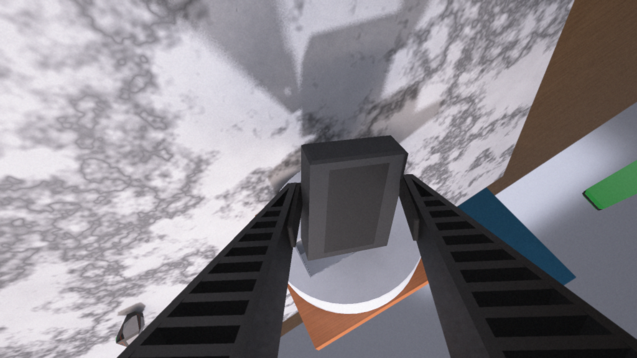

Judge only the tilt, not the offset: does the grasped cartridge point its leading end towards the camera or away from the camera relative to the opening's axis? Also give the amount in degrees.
Towards, 21.9°
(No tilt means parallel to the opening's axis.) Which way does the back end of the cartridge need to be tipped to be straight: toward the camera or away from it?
The back end needs to be tipped toward the camera.
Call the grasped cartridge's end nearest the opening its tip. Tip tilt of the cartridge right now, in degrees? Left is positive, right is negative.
+11.3°
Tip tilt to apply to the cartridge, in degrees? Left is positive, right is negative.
-11.3°
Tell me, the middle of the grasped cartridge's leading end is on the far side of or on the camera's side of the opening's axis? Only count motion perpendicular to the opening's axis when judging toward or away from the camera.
Camera's side
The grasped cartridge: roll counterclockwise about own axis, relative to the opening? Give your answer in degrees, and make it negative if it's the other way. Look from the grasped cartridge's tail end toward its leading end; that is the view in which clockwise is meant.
-11.3
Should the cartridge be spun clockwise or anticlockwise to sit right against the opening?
anticlockwise
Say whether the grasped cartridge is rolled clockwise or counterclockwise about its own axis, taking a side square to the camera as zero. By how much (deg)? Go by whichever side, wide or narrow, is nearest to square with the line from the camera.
Counterclockwise, 24.0°
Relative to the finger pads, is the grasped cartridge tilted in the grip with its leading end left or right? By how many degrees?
Left, 8.8°
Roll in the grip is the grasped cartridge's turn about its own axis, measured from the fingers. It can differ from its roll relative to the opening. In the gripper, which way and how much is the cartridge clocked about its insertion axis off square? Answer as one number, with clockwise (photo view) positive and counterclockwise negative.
-17.6°
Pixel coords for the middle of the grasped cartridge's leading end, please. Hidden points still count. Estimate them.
[343, 243]
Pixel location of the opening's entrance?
[340, 237]
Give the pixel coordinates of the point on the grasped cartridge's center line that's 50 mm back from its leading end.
[351, 170]
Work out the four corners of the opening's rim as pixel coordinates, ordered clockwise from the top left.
[294, 242], [366, 203], [386, 232], [311, 275]
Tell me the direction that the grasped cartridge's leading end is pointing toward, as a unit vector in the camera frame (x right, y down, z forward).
[-0.03, 0.81, 0.58]
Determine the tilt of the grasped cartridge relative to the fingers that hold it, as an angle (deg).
83.8°
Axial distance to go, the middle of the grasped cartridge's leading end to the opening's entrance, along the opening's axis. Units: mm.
9.5 mm
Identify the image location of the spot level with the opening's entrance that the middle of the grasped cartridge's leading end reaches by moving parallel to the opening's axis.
[344, 248]
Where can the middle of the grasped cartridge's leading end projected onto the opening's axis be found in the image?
[339, 232]
